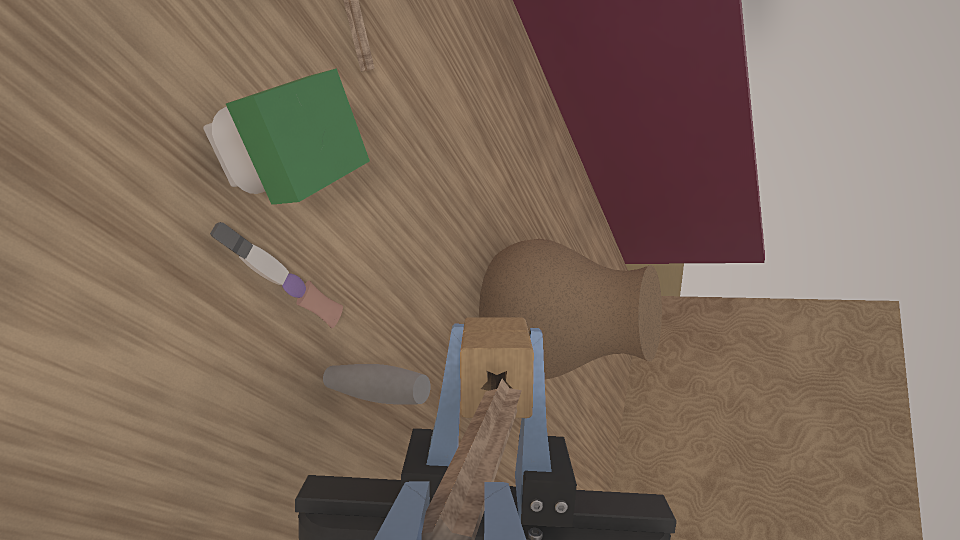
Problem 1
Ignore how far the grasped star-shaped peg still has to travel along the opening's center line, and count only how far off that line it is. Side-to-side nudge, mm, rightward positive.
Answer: -1.8 mm
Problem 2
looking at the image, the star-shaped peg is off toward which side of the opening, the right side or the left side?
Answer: the right side
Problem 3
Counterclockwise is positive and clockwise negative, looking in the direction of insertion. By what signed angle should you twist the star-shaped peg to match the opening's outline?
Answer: +29°
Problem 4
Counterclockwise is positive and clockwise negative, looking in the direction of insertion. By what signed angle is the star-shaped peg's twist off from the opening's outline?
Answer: -29°
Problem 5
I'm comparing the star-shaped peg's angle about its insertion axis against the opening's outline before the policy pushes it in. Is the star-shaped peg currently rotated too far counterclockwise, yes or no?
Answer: No.
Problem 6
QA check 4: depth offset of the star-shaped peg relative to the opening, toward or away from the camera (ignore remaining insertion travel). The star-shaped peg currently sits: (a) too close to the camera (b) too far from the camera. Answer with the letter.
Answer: a
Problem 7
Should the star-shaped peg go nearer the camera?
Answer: No
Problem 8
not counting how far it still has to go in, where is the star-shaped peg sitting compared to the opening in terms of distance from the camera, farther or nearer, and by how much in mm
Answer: nearer, 8.9 mm
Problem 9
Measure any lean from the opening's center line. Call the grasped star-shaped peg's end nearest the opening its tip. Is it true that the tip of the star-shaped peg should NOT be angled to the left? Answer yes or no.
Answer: no
